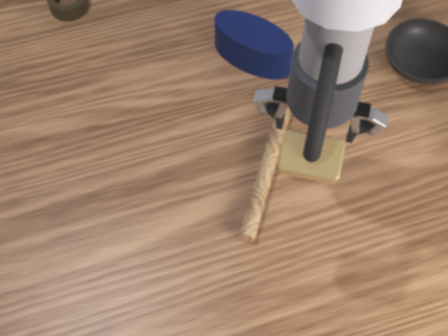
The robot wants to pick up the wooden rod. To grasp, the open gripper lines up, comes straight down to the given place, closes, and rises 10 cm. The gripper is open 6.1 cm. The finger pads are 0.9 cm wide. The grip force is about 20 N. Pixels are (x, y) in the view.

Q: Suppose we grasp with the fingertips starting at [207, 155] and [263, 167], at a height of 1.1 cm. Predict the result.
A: A finger hits the wooden rod on the way in.
